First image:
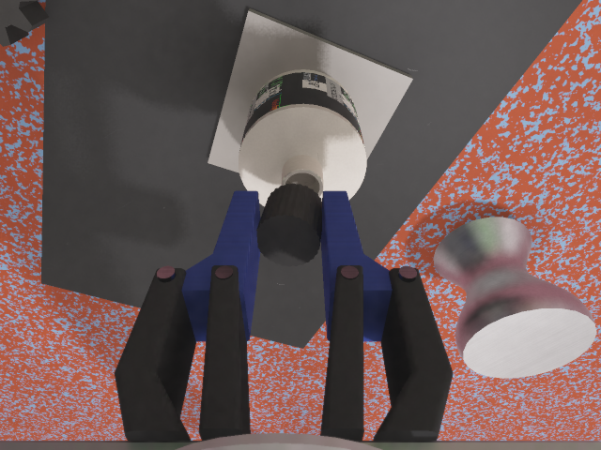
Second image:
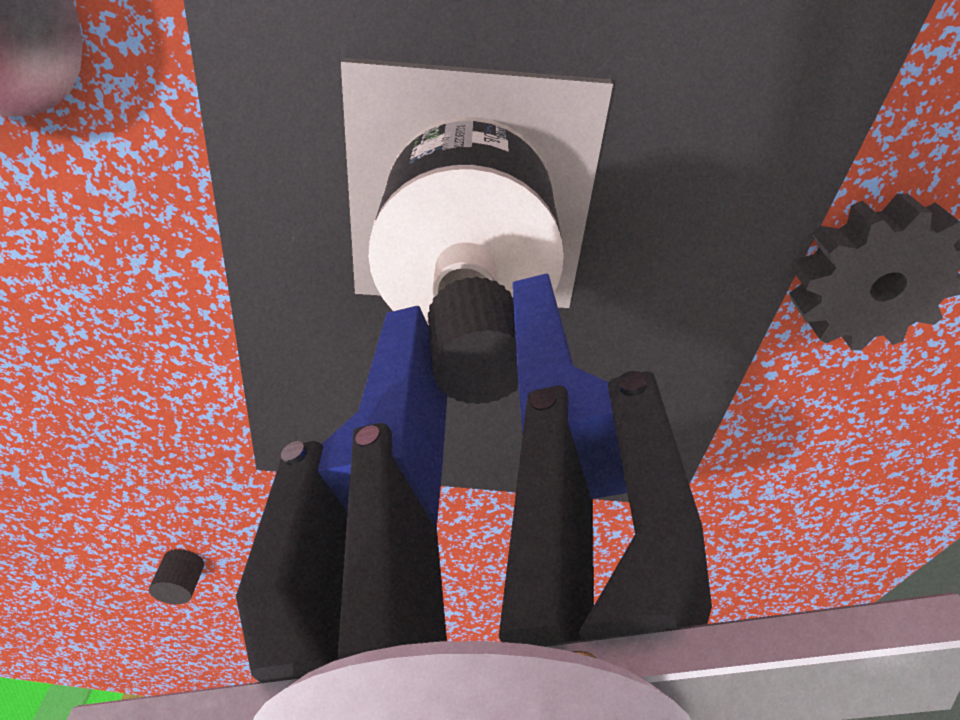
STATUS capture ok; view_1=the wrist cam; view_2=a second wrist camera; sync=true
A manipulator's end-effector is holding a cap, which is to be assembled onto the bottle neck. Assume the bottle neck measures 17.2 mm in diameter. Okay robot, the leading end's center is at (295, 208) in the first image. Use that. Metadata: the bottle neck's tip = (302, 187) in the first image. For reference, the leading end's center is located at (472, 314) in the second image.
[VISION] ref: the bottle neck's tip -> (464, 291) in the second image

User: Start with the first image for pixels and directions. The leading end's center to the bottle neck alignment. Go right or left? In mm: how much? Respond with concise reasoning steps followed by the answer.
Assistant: Leading end at (295, 208), bottle neck at (302, 187)
Gap along the axis ≈ 12.8 mm
Pushed straight on, it lands at (295, 189)
Its miss has a component of 6.6 px left
Scale that way ≈ 2.49 px/mm
Offset = 6.6 / 2.49 = 2.7 mm
Final answer: 2.7 mm right
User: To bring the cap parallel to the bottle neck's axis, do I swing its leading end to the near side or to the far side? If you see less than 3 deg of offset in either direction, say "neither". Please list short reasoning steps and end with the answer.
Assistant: Leading end at (295, 208)
20 mm back along its center line: (287, 241)
If it were straight, that would be at (294, 245)
The difference has a component of 3.4 px to the near side
At about 2.15 px/mm, that's 3.4 / 2.15 = 1.6 mm
Its tail end leans asin(1.6 / 20) = 5° that way, so its leading end points to the far side
Final answer: near side
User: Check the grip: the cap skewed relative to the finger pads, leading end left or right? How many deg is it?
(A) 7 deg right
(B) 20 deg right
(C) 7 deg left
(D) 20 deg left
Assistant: A
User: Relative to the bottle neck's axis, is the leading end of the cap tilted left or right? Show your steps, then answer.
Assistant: Leading end at (295, 208)
20 mm back along its center line: (287, 241)
If it were straight, that would be at (294, 245)
The difference has a component of 6.8 px left
At about 2.96 px/mm, that's 6.8 / 2.96 = 2.3 mm
Its tail end leans asin(2.3 / 20) = 7° that way, so its leading end points right
Final answer: right
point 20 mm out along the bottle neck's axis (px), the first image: (302, 219)
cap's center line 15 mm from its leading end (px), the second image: (479, 353)
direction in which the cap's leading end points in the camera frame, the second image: [-0.12, -0.66, 0.74]
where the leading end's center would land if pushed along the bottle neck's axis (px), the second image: (473, 286)
